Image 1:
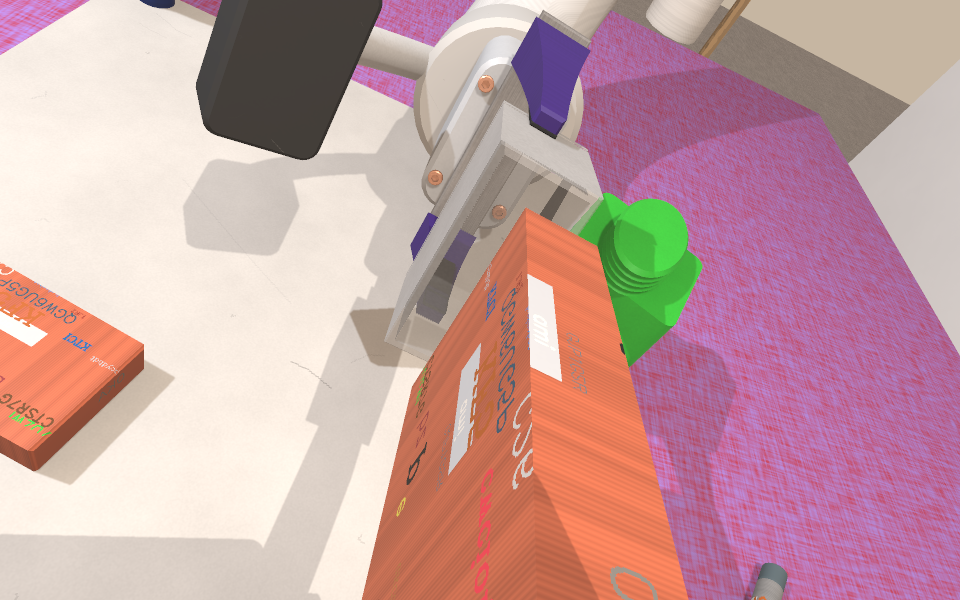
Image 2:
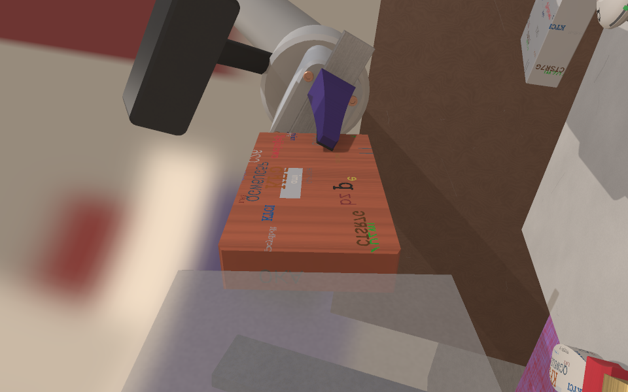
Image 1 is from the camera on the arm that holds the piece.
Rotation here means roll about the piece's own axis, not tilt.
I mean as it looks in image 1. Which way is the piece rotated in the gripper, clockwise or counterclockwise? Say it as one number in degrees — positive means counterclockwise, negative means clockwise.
-28
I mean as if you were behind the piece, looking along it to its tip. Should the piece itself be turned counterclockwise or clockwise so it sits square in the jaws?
Counterclockwise
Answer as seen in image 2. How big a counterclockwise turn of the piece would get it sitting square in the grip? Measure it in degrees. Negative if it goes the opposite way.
-28
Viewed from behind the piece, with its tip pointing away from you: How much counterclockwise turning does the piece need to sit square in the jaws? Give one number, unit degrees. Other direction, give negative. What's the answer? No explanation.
+28
